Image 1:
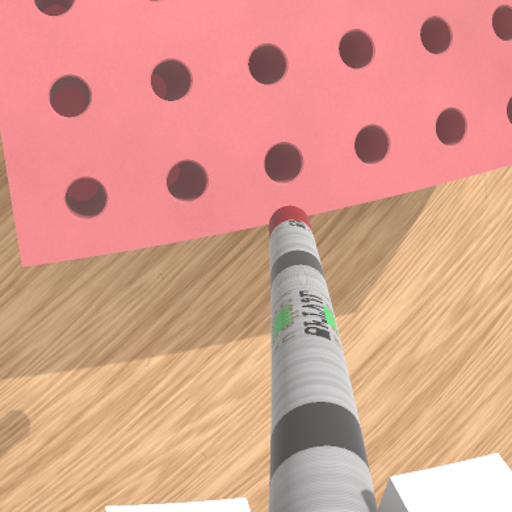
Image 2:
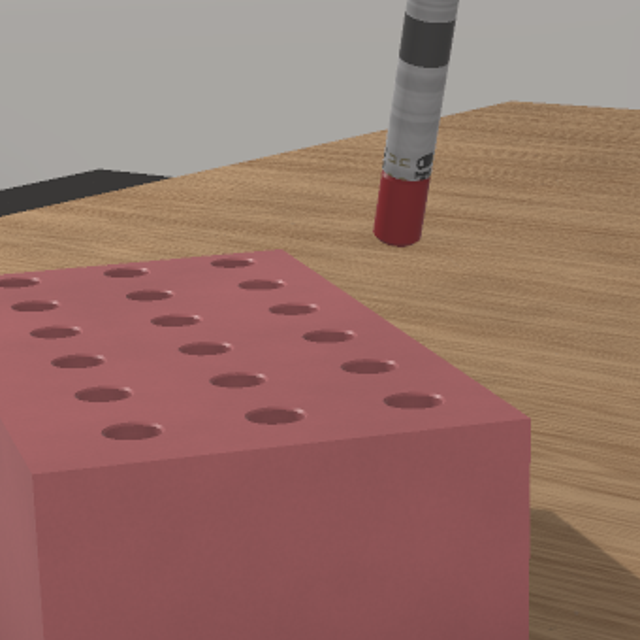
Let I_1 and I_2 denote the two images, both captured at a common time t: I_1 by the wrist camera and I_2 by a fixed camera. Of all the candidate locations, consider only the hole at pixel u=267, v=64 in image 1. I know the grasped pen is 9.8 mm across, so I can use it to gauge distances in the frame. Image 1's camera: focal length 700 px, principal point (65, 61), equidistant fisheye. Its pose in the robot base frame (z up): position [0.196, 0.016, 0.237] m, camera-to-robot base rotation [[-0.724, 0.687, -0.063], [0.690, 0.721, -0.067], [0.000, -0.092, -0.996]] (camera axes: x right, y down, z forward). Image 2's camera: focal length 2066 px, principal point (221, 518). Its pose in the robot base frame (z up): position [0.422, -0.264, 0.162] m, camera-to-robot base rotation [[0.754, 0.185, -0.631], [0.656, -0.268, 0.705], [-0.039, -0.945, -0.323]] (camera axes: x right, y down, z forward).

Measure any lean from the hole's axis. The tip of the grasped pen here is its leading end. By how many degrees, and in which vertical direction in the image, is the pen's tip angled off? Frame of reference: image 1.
7° up
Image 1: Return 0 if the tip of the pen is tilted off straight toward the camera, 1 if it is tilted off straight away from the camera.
1
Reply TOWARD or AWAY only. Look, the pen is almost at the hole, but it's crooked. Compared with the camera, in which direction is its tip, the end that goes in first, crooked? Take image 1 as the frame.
AWAY
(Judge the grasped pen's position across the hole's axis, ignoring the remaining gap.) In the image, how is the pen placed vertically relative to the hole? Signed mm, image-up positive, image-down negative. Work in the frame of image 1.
-39 mm
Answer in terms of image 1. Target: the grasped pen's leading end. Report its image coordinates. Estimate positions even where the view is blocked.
(289, 224)
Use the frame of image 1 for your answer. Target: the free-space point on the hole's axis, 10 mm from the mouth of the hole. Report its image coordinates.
(279, 61)
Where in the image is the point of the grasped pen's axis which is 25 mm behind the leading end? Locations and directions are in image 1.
(293, 255)
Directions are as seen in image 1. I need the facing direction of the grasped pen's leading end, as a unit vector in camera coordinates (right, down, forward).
[0.27, -0.02, 0.96]
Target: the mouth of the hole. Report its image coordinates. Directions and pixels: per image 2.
(206, 348)
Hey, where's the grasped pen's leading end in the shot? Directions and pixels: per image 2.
(396, 238)
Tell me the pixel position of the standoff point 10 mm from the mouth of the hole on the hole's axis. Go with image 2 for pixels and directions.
(204, 300)
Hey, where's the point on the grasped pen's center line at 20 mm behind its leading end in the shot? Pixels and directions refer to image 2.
(410, 146)
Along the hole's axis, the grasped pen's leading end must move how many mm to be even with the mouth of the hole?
21 mm
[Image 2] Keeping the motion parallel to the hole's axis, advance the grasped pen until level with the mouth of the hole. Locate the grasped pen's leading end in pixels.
(397, 337)
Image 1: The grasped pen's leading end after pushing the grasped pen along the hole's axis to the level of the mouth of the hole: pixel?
(264, 214)
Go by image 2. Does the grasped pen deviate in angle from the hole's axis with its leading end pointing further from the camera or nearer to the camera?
further
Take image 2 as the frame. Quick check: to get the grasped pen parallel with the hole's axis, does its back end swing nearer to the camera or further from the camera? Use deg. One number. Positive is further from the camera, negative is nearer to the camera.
15
